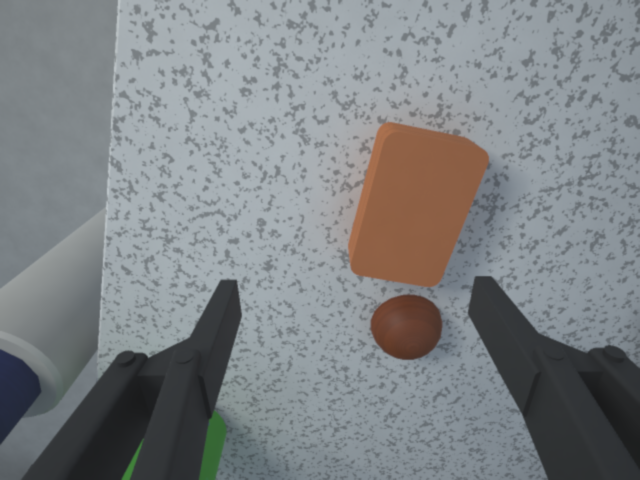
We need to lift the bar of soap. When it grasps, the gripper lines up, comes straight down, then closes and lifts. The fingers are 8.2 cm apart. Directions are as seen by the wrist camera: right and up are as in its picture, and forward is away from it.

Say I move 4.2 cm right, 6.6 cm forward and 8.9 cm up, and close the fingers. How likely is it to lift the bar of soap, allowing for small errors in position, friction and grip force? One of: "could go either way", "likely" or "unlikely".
unlikely

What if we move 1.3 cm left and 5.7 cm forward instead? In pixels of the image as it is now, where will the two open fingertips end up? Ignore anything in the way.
(237, 281) and (400, 279)

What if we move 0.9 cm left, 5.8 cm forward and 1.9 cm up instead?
(245, 244) and (408, 241)

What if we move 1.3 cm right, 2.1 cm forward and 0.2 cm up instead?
(282, 284) and (482, 282)

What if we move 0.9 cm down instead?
(239, 323) and (470, 320)
